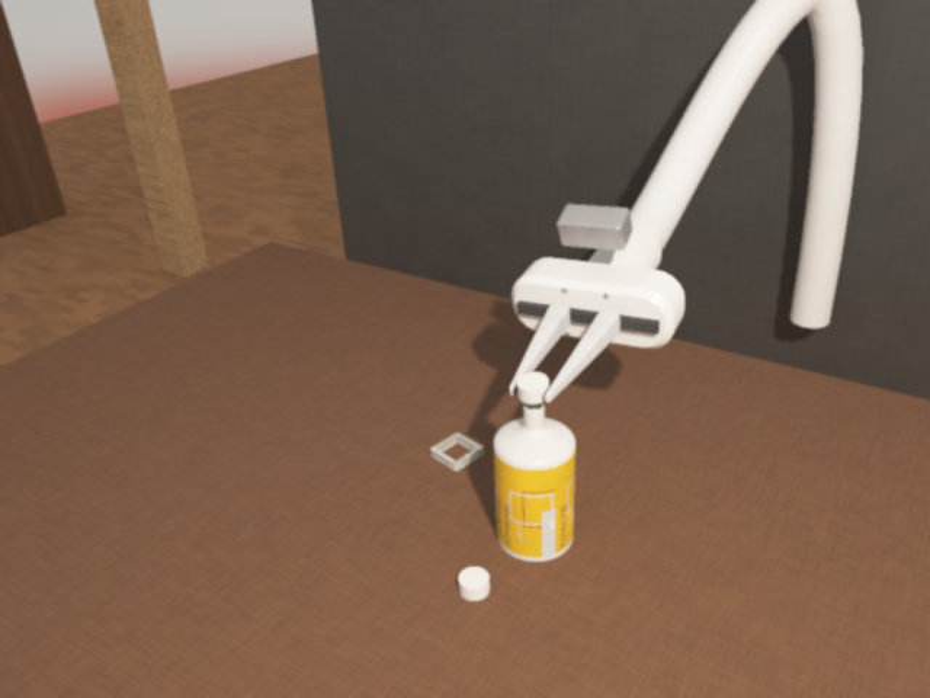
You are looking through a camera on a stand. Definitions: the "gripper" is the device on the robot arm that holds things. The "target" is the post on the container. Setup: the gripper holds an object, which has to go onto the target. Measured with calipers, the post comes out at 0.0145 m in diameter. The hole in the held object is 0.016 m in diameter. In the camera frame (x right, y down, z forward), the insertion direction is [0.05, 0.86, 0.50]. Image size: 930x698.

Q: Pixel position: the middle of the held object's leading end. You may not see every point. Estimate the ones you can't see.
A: (533,394)
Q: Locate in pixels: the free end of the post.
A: (533,405)
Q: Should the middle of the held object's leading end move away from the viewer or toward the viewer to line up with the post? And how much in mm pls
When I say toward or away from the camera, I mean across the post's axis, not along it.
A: away, 0.2 mm
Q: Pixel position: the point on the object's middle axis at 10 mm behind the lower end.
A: (532,383)
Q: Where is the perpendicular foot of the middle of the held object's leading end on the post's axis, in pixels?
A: (533,394)
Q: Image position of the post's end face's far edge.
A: (533,400)
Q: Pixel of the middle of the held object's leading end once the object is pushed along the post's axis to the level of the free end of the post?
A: (534,405)
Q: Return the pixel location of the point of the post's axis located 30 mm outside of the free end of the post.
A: (533,368)
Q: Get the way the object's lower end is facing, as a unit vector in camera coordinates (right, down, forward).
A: [0.13, 0.83, 0.55]
